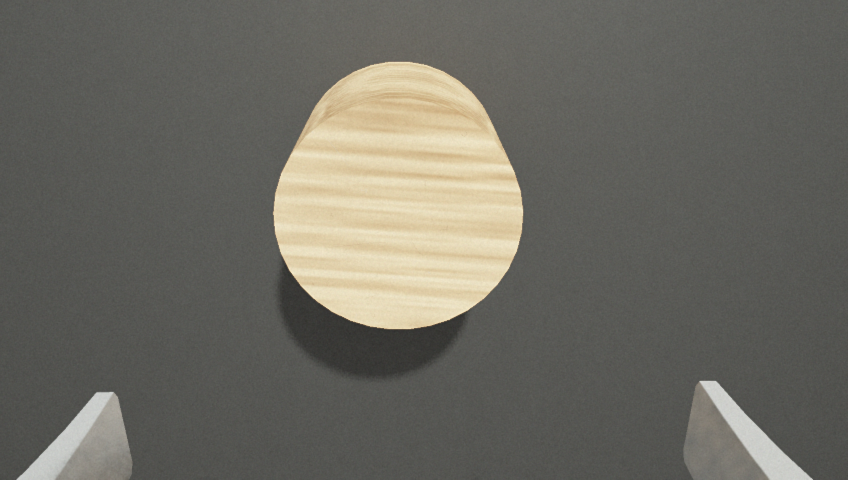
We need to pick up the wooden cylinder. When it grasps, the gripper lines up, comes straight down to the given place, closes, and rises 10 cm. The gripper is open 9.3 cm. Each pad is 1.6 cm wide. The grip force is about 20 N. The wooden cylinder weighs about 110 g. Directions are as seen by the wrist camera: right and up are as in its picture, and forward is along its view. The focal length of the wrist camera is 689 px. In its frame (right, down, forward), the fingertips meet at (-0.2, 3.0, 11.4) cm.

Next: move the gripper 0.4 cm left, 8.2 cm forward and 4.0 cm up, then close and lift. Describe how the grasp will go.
It's held firmly, and lifts cleanly.

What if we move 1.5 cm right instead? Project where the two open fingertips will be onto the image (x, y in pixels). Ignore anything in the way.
(215, 429) and (777, 418)

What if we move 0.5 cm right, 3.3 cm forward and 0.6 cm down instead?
(218, 415) and (654, 406)

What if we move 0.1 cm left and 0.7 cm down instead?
(119, 474) and (684, 462)

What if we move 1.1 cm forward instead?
(151, 413) and (666, 403)

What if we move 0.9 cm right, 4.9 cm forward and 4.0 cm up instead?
(252, 201) and (646, 196)

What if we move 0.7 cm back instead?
(105, 442) and (706, 430)

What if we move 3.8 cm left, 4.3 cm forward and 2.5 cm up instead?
(40, 268) and (451, 262)
